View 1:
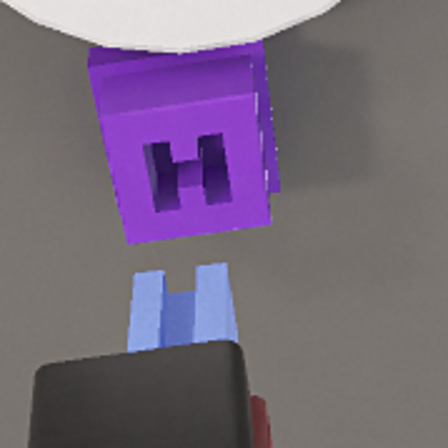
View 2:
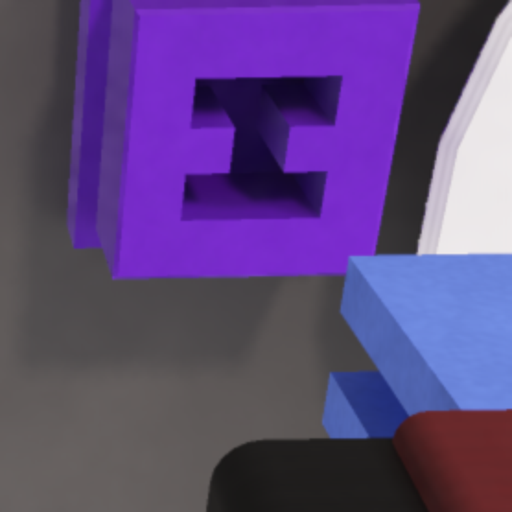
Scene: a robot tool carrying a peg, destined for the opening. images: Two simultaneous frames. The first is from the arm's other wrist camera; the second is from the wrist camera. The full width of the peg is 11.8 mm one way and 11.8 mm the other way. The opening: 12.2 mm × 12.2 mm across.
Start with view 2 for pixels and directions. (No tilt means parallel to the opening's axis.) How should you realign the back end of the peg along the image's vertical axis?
Tilt it down

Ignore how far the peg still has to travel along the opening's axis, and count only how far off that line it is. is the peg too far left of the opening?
no

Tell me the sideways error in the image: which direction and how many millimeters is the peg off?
Right, 3.3 mm

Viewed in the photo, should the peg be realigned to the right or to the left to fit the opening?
Left
